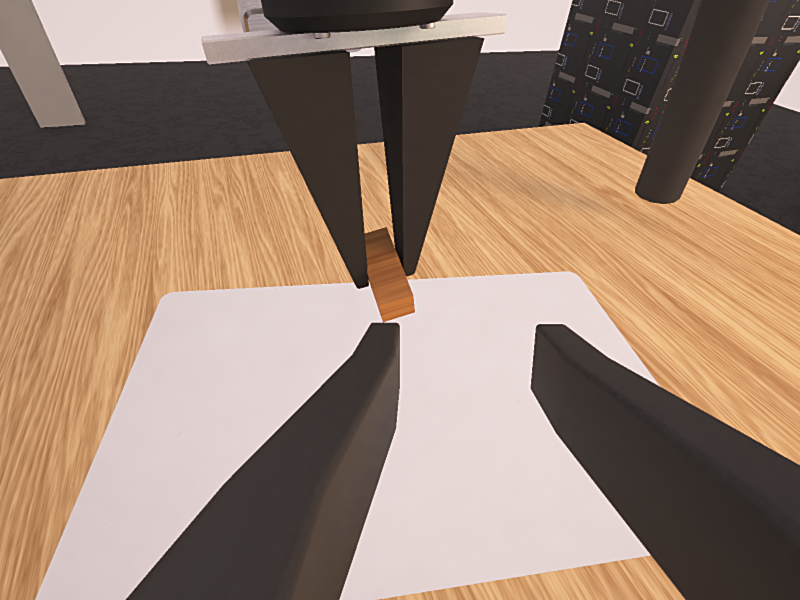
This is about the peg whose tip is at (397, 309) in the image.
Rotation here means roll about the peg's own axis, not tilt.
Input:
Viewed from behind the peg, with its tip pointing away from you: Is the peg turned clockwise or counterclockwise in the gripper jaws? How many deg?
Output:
10 deg clockwise

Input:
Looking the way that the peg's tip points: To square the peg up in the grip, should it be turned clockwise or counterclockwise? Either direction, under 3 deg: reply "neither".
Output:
counterclockwise

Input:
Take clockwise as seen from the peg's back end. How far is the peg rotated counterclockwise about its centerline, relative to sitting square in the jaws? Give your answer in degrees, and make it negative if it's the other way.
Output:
-10

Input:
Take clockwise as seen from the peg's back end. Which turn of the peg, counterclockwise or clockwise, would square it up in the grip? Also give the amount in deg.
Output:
10 deg counterclockwise

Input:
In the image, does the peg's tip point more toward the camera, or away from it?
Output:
toward
